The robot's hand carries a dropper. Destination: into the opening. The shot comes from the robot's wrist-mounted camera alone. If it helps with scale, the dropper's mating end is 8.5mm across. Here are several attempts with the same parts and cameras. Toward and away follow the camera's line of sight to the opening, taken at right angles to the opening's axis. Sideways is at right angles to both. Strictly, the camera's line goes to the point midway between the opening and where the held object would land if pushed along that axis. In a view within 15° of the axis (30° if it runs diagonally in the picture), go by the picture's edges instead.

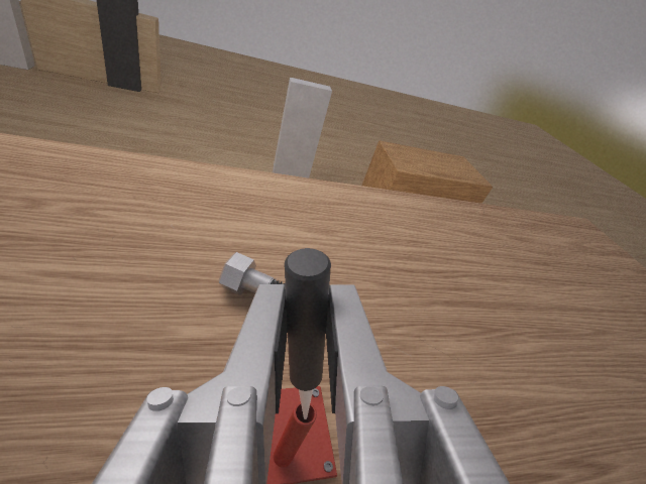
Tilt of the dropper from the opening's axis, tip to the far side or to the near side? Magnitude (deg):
6° to the far side
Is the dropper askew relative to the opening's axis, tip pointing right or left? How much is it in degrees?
11° right
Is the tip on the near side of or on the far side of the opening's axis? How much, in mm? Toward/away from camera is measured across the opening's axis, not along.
2 mm to the near side
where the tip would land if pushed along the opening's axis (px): (305, 417)
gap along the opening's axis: 0 mm

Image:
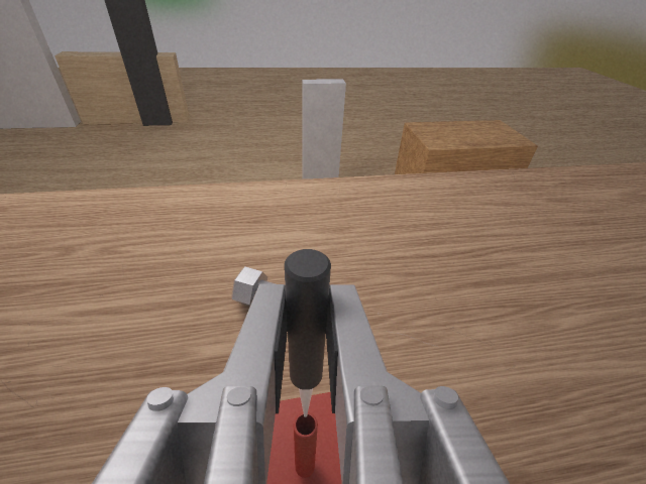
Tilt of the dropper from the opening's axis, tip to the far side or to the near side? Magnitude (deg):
0°
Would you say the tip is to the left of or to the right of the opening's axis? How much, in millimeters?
0 mm
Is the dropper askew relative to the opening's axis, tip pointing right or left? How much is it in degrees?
0°
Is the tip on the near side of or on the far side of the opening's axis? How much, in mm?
4 mm to the far side
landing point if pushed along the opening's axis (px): (305, 416)
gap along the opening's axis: 1 mm

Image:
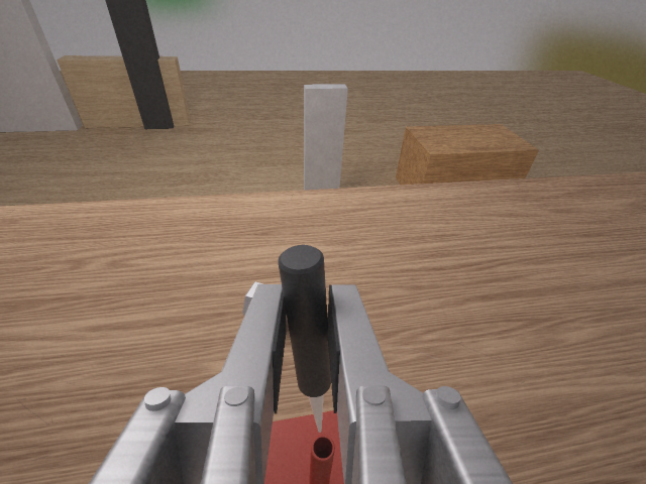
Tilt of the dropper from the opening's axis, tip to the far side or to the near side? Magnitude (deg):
4° to the near side
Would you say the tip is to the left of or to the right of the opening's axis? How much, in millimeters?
2 mm left
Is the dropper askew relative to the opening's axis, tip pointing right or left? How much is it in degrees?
5° right
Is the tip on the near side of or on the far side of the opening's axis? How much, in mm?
3 mm to the far side
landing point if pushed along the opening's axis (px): (319, 440)
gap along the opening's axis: 13 mm

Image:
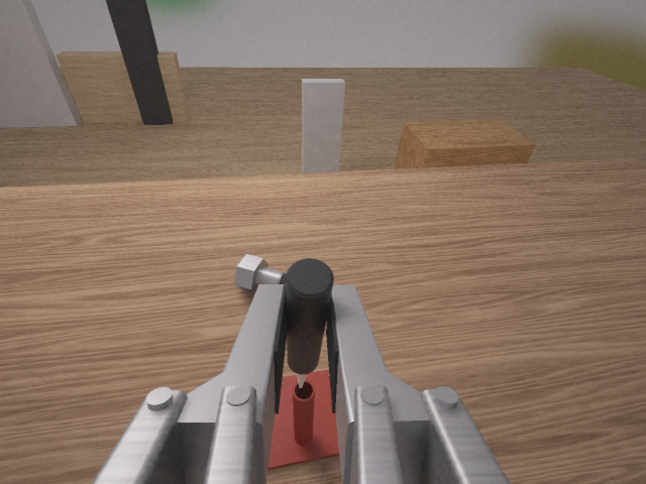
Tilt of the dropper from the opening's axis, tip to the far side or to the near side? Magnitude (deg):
11° to the far side
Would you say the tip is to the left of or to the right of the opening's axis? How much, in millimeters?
2 mm left
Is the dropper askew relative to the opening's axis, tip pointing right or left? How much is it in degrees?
2° left
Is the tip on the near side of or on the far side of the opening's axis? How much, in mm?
1 mm to the far side
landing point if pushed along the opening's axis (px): (300, 389)
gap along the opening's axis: 3 mm
